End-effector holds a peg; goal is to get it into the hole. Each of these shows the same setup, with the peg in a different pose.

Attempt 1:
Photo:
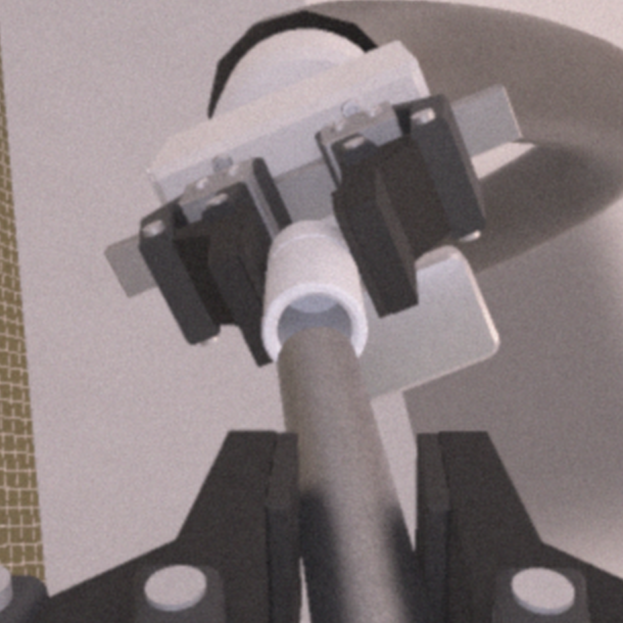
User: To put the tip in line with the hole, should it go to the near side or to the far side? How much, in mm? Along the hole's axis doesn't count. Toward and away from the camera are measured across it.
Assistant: 0.0 mm

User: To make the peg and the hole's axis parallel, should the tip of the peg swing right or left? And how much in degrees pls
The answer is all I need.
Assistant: 5.0 degrees right

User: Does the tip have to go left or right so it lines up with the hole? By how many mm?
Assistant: 0.0 mm

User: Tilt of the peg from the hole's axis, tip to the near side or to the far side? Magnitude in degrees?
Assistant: 4.6 degrees to the near side

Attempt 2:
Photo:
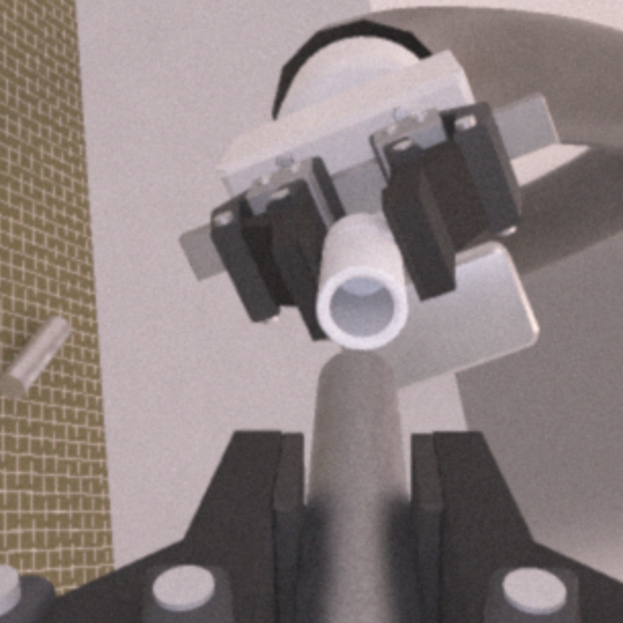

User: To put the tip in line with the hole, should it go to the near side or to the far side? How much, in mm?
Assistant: 1.4 mm to the far side

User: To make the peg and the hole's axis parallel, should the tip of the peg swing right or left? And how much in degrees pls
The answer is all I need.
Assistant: 0.4 degrees right

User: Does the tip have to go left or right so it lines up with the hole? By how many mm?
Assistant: 0.7 mm right

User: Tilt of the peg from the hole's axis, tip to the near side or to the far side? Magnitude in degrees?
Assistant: 3.3 degrees to the far side

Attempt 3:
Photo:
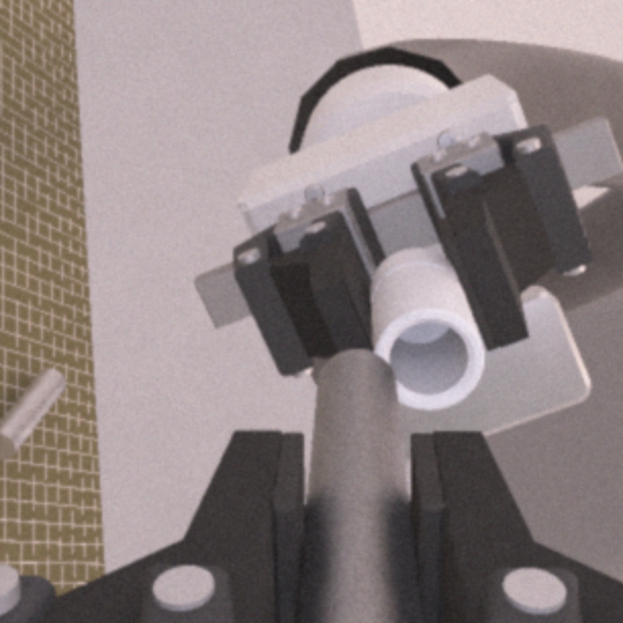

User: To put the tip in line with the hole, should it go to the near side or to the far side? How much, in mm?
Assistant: 1.4 mm to the near side

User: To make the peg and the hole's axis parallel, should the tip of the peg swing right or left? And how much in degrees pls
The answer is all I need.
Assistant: 0.0 degrees

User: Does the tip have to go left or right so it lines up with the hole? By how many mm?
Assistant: 11.0 mm right

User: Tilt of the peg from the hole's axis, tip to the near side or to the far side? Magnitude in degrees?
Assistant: 0.0 degrees

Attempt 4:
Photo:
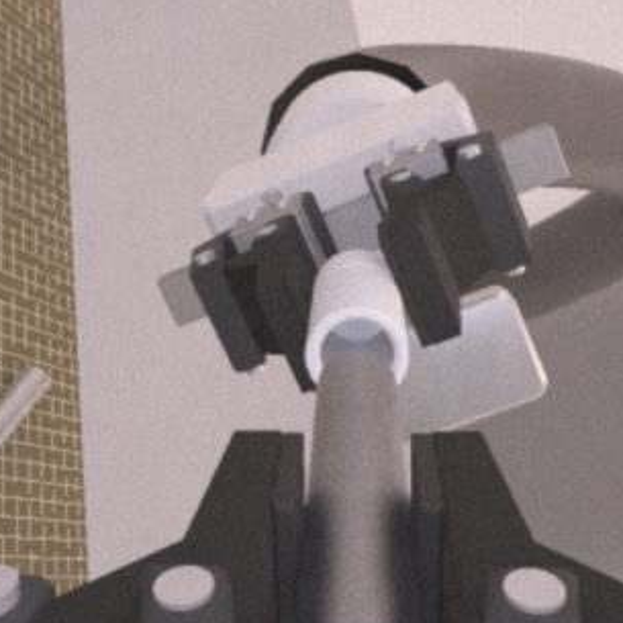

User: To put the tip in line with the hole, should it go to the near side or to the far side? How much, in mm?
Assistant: 0.0 mm

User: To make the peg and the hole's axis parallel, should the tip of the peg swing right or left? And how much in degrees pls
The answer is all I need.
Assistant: 0.0 degrees

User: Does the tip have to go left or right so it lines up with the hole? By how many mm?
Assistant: 0.0 mm

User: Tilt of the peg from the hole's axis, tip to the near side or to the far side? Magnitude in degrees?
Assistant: 0.0 degrees

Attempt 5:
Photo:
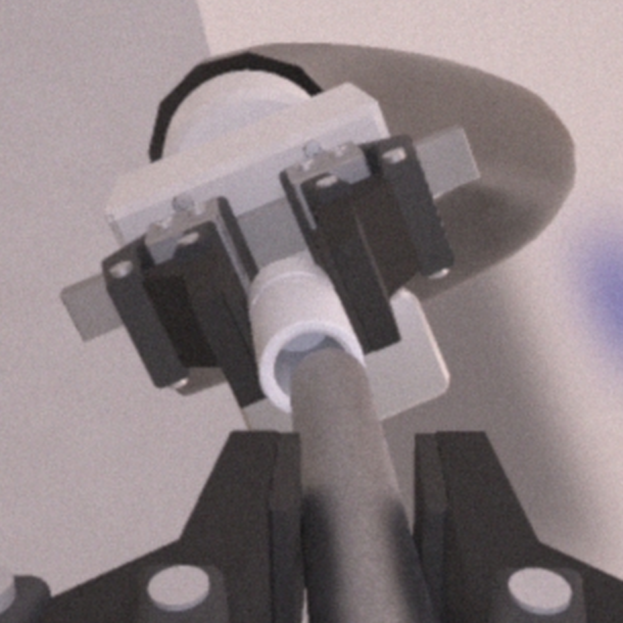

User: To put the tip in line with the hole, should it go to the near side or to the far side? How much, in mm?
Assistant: 0.3 mm to the far side

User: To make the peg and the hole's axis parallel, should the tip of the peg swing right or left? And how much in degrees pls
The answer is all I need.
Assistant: 3.5 degrees left

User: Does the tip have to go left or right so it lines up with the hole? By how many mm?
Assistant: 1.8 mm left

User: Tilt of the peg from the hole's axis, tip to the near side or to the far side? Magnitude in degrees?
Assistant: 1.1 degrees to the far side

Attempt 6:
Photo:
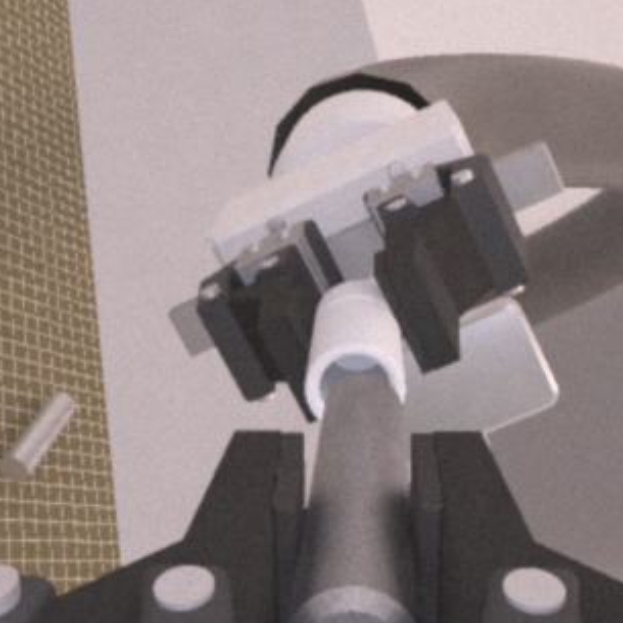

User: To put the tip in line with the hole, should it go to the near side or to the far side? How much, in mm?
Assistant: 3.0 mm to the far side

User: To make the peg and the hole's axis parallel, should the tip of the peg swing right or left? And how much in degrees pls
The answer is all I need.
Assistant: 0.7 degrees left

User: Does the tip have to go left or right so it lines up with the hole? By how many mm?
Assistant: 1.4 mm left

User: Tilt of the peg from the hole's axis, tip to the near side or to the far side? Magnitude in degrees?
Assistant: 7.5 degrees to the far side

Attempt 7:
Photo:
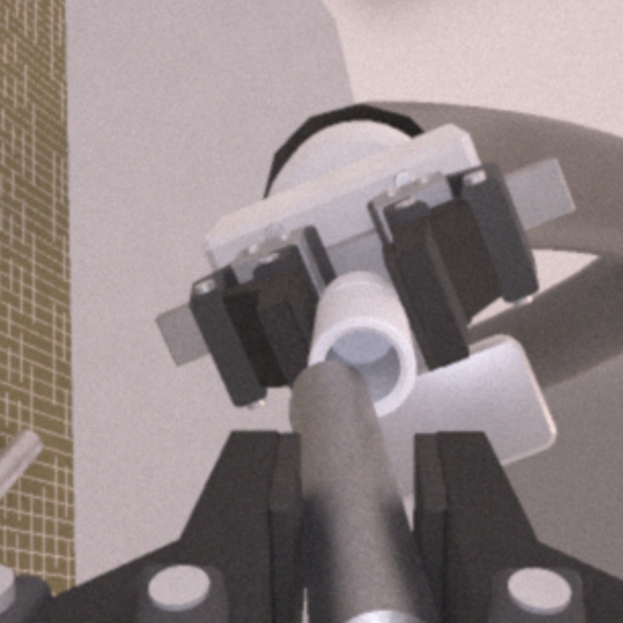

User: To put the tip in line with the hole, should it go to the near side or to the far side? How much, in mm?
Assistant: 2.6 mm to the near side

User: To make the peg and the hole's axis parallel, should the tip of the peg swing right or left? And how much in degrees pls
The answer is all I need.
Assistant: 5.9 degrees right

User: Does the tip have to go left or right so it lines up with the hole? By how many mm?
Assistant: 4.8 mm right

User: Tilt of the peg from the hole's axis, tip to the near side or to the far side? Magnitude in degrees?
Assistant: 2.0 degrees to the near side
